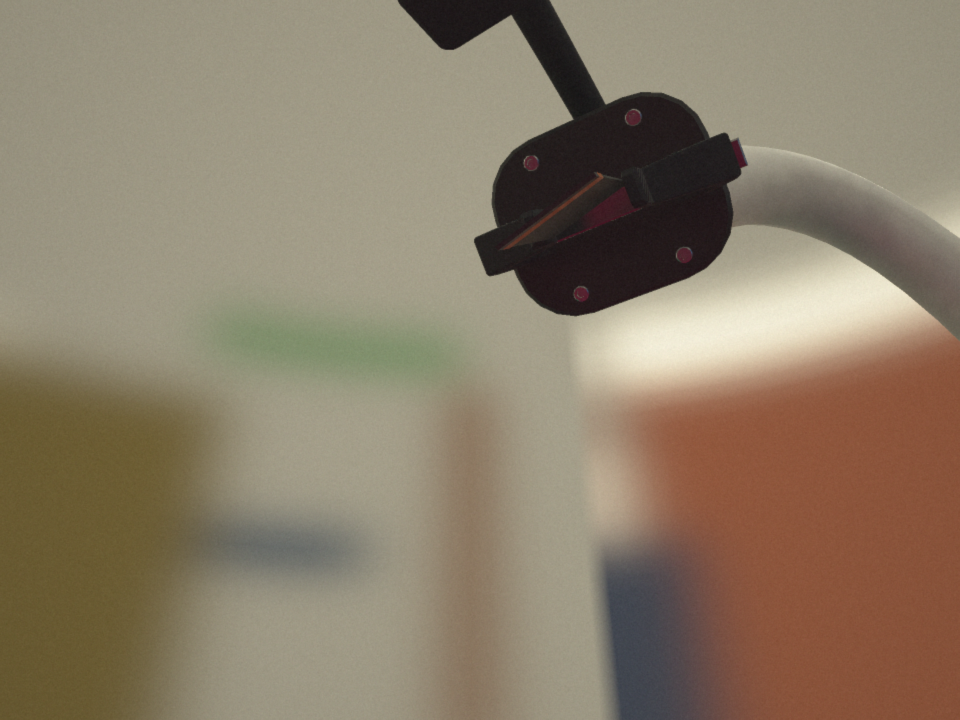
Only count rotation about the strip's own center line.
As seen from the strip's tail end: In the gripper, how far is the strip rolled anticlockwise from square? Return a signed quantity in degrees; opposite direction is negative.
-14
